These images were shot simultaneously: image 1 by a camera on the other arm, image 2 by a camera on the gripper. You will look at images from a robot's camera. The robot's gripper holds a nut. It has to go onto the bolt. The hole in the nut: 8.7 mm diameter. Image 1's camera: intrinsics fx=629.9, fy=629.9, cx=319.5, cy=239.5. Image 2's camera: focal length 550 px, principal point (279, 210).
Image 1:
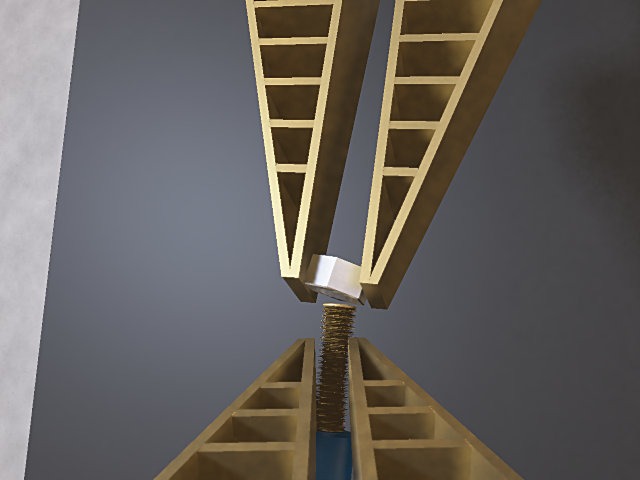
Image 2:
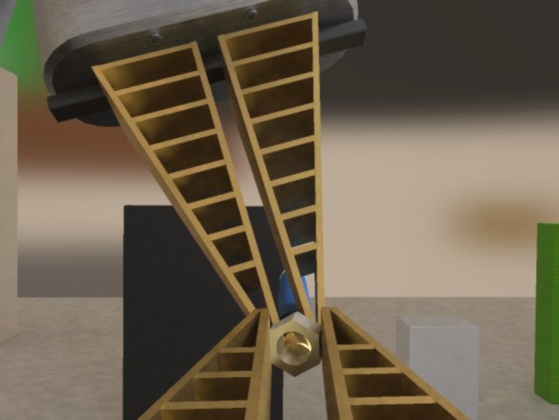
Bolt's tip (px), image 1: (340, 305)
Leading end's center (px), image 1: (333, 294)
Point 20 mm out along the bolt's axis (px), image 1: (348, 219)
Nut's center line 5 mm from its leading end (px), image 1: (341, 273)
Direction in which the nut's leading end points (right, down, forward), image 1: [-0.32, 0.92, -0.20]
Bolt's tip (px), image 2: (297, 357)
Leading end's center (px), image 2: (298, 338)
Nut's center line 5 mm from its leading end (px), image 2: (294, 345)
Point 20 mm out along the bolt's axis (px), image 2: (299, 384)
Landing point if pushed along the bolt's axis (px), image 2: (298, 336)
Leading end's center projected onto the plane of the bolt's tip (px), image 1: (333, 302)
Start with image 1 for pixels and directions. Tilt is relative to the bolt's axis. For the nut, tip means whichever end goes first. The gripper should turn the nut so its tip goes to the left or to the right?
So the tip goes to the right.
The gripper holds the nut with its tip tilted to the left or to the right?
The tip is tilted to the left.
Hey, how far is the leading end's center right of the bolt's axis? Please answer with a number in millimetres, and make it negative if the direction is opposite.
-1.6
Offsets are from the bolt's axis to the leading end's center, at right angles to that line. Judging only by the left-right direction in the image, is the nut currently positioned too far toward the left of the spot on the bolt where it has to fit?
Yes
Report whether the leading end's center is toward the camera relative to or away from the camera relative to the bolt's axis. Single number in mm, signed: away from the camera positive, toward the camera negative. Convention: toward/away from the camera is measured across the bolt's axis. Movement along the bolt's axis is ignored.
-5.2
